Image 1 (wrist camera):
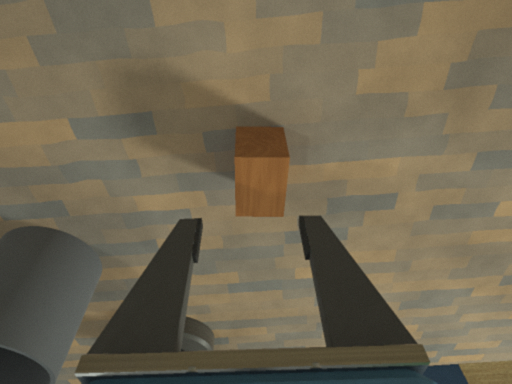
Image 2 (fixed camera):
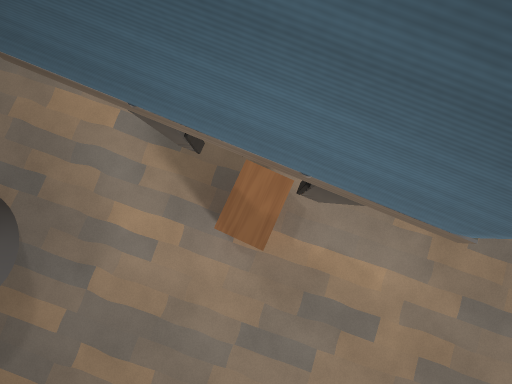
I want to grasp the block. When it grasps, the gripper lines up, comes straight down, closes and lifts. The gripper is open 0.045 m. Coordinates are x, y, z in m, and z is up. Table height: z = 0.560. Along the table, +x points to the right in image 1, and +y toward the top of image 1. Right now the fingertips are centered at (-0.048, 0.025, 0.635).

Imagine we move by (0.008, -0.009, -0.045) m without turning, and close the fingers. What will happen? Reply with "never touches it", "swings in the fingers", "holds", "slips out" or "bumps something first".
holds
